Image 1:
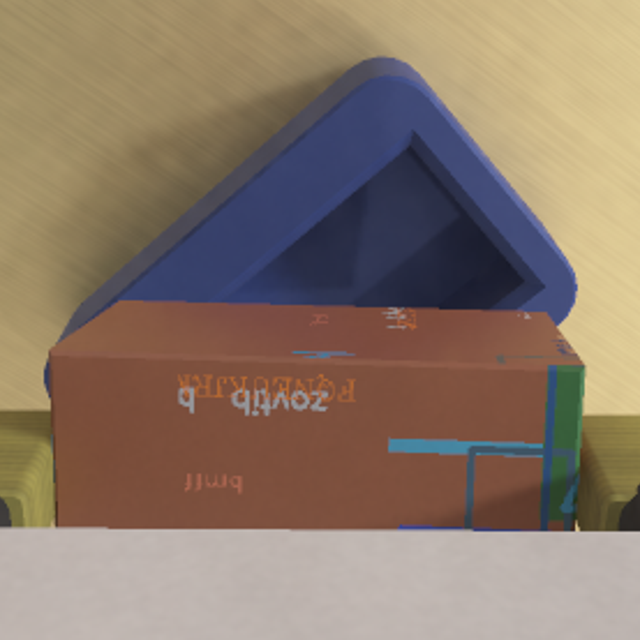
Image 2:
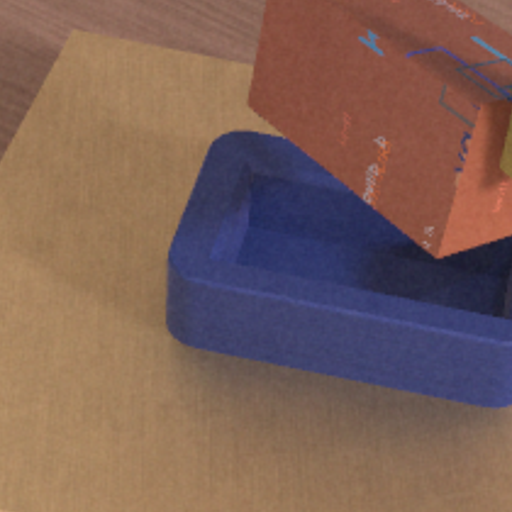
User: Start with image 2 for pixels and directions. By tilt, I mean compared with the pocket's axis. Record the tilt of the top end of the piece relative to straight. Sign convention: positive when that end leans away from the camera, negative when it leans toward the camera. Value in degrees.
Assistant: 11°

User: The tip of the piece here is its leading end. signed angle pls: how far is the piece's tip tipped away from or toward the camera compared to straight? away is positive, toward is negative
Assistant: -11°

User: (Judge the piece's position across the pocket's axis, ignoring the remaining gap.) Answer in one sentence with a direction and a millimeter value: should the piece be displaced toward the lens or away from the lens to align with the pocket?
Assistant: It should be displaced 1.3 mm away from the lens.

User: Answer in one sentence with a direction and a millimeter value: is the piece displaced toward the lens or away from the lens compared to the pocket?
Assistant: It is displaced 1.3 mm toward the lens.

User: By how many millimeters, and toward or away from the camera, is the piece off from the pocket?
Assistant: 1.3 mm toward the camera.

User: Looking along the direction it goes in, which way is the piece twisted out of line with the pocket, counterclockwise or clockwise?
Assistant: It's twisted 42° clockwise out of line.

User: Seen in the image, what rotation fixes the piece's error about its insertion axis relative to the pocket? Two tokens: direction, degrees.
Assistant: anticlockwise 42

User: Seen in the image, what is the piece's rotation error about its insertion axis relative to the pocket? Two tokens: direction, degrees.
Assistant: clockwise 42

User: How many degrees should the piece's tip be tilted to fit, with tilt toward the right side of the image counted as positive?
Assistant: 4°
